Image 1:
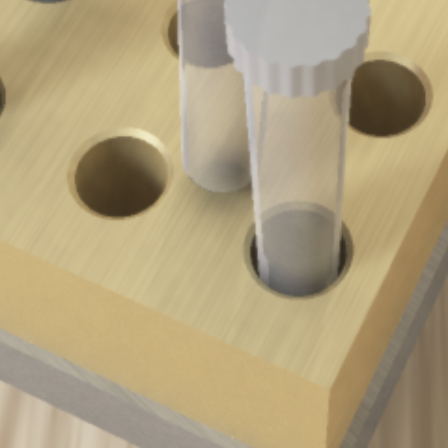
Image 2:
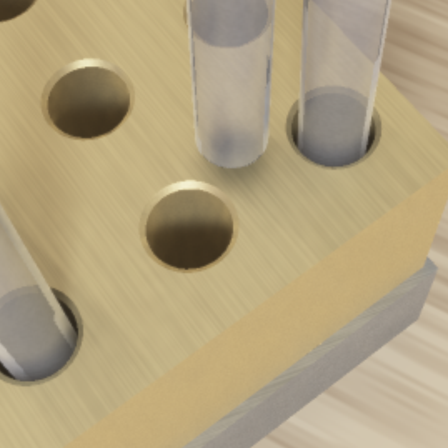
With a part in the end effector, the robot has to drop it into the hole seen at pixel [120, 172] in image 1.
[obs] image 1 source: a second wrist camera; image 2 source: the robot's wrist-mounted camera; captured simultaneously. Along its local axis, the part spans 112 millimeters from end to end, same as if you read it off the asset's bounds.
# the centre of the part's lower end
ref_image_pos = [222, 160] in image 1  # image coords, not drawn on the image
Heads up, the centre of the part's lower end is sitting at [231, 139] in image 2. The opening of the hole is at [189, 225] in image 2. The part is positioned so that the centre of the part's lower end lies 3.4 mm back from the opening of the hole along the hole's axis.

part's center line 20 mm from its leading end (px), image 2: [231, 73]
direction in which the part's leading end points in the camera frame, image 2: [-0.02, 0.49, 0.87]
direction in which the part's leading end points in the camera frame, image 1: [-0.06, 0.43, 0.90]
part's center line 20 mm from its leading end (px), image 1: [224, 91]
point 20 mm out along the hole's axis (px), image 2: [179, 175]
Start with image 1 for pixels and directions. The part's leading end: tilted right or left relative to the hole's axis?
left
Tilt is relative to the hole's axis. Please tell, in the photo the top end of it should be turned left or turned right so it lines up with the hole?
left
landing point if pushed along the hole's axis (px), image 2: [232, 148]
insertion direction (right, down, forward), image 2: [0.02, 0.43, 0.90]
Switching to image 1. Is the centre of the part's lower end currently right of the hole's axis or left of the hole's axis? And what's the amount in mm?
16.7 mm right
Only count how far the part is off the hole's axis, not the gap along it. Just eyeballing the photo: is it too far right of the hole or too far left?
It's too far right.
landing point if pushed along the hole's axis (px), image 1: [223, 170]
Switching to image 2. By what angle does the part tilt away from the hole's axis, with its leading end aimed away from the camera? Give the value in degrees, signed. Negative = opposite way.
-3.8
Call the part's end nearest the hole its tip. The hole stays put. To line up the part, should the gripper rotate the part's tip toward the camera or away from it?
Rotate the tip 3.8° away from the camera.
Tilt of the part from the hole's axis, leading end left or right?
left
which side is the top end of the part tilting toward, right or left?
right
